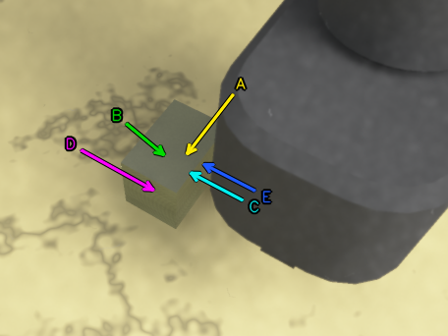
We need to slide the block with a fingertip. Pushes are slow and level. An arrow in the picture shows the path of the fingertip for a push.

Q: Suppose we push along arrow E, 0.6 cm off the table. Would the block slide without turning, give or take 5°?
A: No.

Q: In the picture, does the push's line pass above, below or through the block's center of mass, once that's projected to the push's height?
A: Above it

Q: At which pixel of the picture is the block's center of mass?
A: [175, 163]

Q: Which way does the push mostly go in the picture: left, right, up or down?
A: left

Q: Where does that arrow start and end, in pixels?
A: From [254, 190] to [204, 164]
